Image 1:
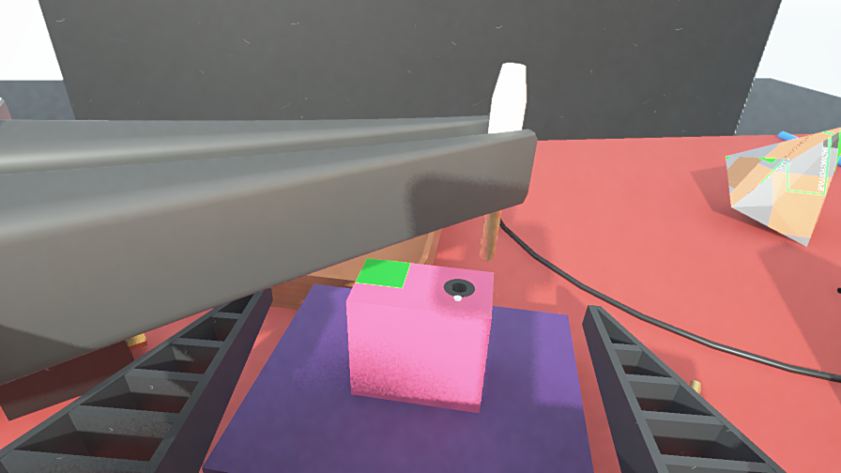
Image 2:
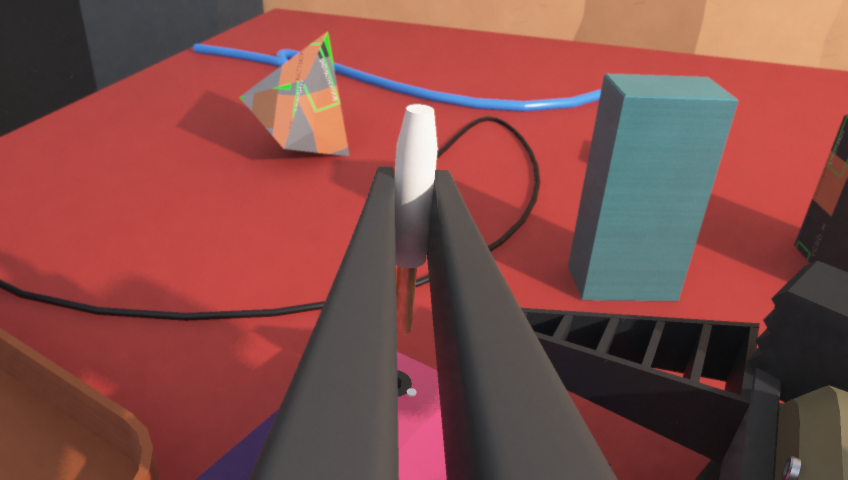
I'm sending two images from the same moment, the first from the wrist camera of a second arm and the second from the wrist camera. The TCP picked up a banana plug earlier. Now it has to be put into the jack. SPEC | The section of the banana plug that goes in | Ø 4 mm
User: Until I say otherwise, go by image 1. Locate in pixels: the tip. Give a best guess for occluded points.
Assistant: (486, 258)

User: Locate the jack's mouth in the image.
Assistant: (459, 287)

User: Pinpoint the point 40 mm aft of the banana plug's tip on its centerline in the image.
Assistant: (508, 106)

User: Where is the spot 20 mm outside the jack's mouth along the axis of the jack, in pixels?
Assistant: (465, 221)

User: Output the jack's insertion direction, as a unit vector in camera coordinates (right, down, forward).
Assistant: [-0.03, 0.87, 0.49]

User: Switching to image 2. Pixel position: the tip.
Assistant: (401, 330)

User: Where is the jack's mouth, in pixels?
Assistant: (391, 383)

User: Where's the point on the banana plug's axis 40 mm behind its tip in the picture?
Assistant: (416, 154)

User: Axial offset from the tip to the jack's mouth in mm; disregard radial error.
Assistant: 9 mm

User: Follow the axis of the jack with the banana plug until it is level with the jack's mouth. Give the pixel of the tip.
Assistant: (400, 363)

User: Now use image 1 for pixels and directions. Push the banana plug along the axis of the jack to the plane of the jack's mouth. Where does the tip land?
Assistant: (483, 286)

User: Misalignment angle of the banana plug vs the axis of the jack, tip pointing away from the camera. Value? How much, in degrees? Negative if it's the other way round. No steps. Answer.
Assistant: +1

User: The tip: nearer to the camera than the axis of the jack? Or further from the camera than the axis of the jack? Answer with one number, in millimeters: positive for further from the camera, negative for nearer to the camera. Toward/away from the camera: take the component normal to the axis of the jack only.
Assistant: +2

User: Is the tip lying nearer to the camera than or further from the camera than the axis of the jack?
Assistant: further

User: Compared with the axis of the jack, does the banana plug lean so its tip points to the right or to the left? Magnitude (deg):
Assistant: left, 1 degree

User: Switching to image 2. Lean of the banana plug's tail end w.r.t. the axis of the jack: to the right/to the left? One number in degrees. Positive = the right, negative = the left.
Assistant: +2

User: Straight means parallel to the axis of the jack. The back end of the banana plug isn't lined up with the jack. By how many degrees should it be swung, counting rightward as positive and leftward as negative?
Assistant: -2°
